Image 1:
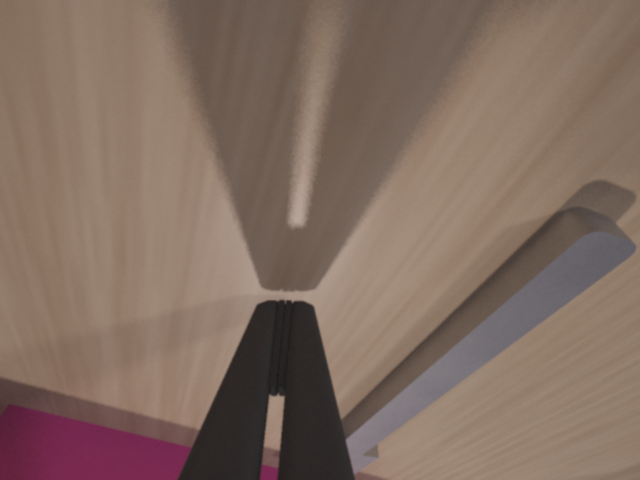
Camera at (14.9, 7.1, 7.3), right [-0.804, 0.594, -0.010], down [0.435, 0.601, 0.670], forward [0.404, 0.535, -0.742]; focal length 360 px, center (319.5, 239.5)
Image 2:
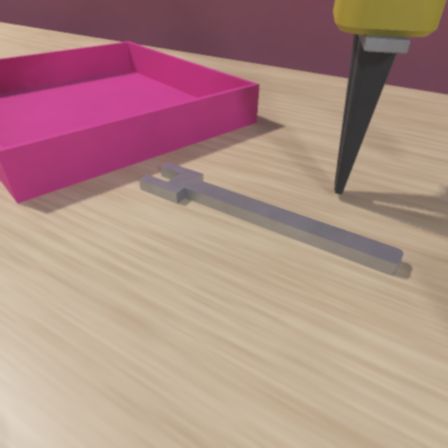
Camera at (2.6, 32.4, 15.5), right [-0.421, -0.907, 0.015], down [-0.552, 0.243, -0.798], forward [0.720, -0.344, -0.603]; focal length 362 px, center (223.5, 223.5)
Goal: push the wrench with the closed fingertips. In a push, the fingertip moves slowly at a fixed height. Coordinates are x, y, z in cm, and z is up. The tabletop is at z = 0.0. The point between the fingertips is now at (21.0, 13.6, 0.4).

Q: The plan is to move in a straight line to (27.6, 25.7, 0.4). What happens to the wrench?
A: It slides, and turns counterclockwise by about 15° (seen from above).

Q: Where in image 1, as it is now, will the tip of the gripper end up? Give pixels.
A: (335, 456)
